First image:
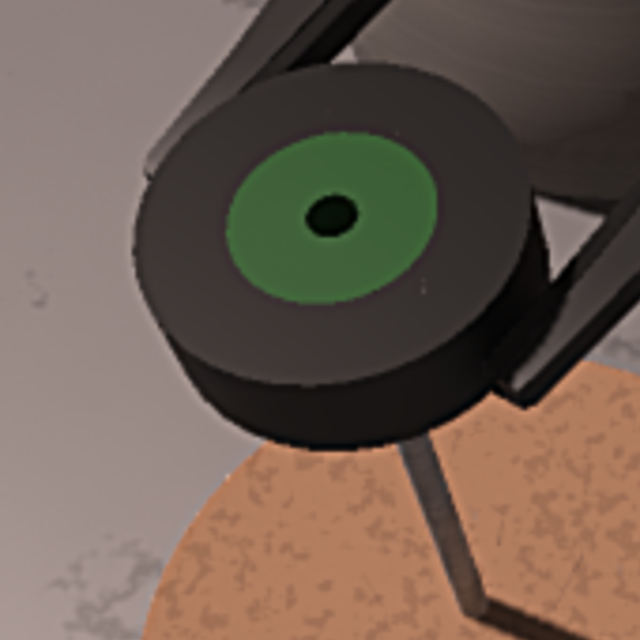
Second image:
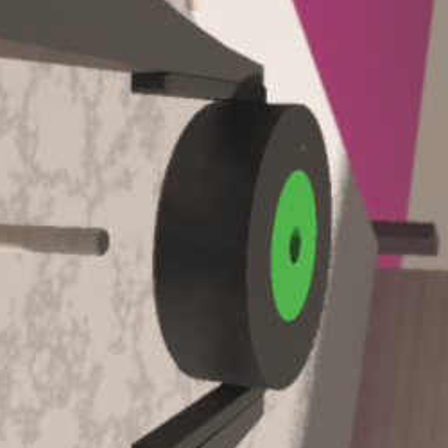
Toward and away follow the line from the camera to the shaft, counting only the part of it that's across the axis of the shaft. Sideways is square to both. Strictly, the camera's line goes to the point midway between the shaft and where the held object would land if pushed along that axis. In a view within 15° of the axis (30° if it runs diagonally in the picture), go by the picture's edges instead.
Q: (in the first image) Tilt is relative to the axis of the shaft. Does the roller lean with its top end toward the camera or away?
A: away
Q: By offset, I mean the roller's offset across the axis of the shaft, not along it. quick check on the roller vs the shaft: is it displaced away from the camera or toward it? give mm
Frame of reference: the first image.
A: toward the camera, 1.1 mm
